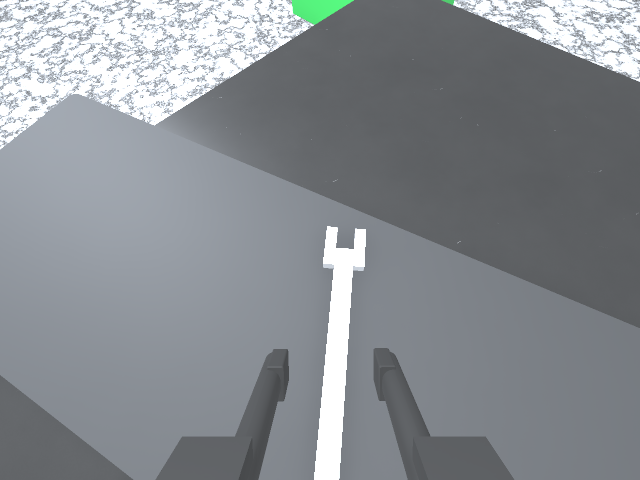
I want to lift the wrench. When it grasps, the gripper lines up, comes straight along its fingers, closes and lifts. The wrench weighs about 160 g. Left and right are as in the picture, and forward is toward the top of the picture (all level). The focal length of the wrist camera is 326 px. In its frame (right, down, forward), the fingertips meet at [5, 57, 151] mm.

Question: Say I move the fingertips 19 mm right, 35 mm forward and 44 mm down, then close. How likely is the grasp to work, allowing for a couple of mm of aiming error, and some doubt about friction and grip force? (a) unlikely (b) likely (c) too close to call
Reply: a

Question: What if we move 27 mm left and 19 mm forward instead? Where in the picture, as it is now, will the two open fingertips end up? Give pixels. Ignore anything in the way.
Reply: [236, 323] and [314, 322]

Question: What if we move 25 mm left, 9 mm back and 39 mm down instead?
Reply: [251, 390] and [321, 390]
